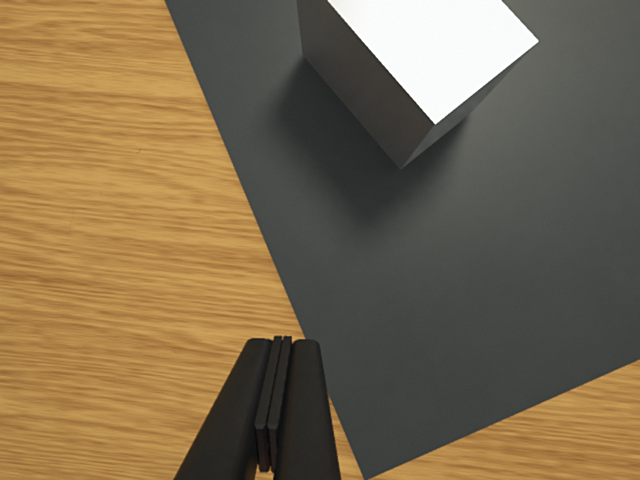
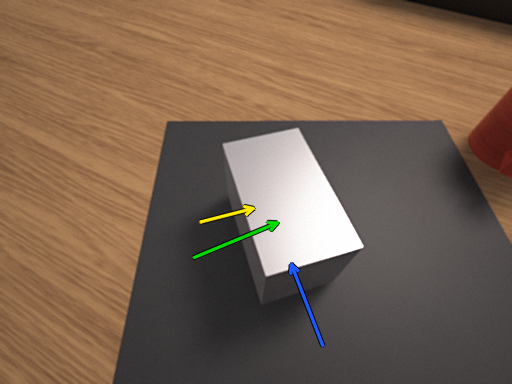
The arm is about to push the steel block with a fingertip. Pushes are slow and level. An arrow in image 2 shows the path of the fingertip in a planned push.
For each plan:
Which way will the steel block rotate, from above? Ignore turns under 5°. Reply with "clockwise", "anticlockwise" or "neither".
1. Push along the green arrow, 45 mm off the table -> anticlockwise
